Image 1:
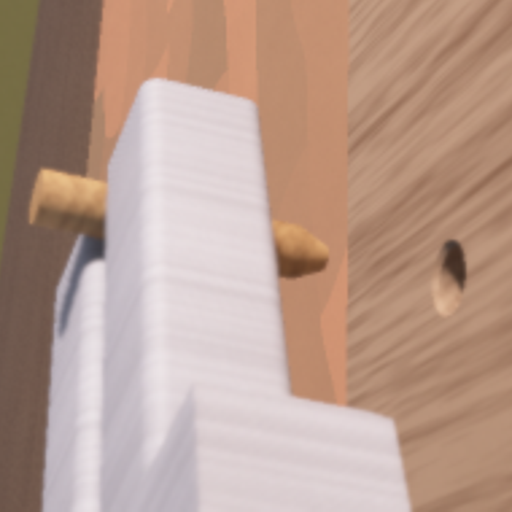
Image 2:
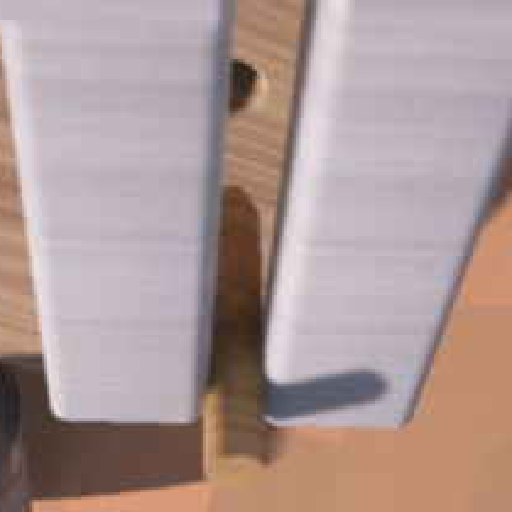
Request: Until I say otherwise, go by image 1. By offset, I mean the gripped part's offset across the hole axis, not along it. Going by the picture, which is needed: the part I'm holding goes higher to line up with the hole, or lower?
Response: higher
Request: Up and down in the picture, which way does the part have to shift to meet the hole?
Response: Up
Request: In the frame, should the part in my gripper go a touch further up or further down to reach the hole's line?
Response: up
